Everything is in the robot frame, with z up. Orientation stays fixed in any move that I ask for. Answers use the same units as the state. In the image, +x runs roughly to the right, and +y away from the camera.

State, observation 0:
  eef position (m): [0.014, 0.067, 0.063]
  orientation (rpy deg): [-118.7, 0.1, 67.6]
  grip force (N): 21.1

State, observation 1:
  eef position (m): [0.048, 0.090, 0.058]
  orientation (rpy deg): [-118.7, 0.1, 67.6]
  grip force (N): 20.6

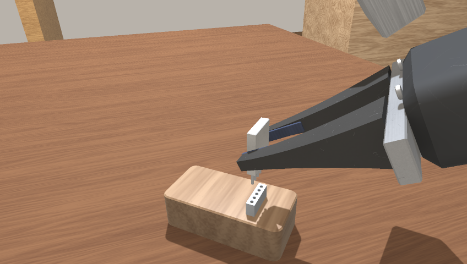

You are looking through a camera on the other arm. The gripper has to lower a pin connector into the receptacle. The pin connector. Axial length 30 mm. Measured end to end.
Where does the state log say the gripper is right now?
[0.048, 0.090, 0.058]
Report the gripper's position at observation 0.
[0.014, 0.067, 0.063]
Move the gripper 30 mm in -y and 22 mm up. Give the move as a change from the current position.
[0.000, -0.030, 0.022]
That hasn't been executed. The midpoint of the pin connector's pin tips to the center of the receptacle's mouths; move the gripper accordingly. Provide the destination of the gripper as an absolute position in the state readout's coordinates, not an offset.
[0.048, 0.090, 0.047]
